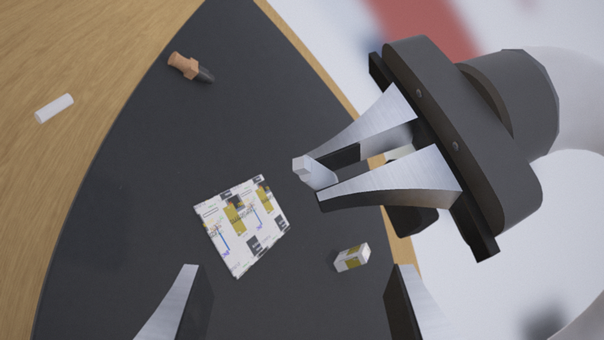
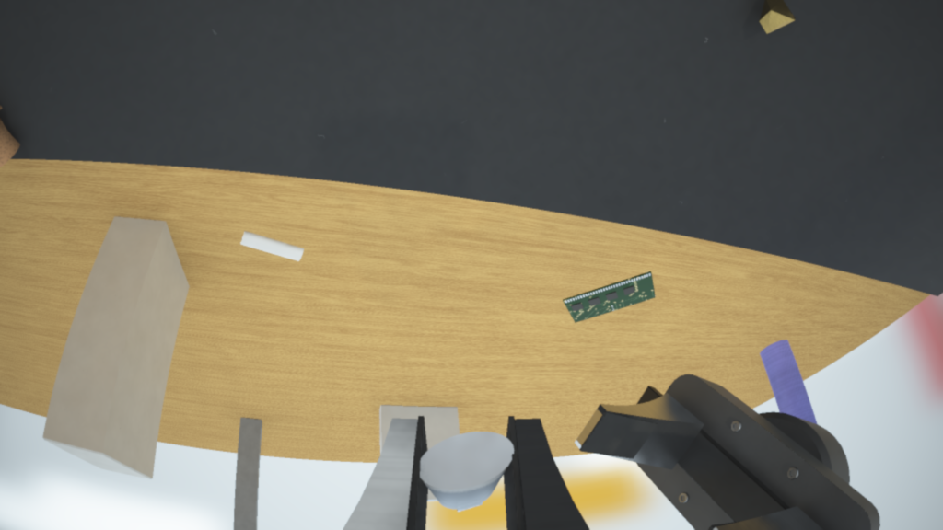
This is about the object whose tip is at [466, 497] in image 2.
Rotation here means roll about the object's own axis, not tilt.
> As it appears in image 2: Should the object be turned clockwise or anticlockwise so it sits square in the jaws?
Clockwise
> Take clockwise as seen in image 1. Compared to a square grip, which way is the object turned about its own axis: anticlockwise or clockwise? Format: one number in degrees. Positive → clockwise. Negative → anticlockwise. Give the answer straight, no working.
17
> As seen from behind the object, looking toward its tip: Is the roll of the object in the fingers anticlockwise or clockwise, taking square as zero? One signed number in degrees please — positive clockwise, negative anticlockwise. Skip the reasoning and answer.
-17
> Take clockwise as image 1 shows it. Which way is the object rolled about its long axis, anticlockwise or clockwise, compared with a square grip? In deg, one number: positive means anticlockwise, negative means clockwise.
-17
